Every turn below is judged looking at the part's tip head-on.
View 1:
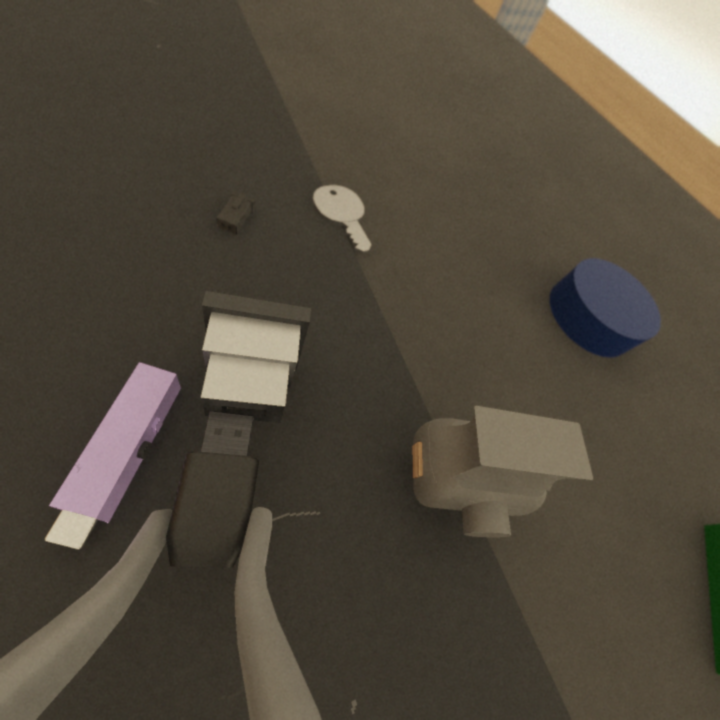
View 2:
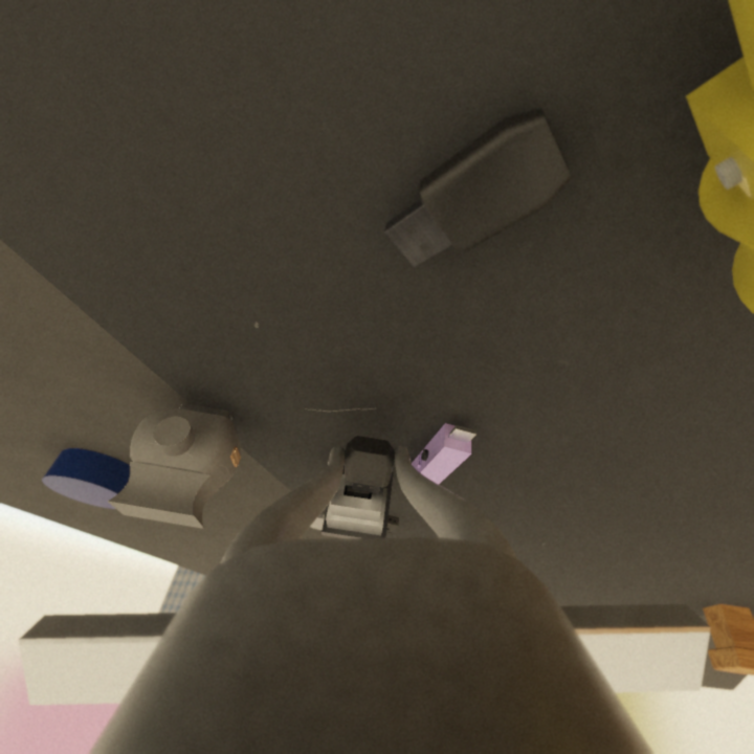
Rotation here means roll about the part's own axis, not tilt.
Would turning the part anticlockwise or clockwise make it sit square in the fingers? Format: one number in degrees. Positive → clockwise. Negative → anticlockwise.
+9

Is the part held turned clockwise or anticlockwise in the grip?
anticlockwise
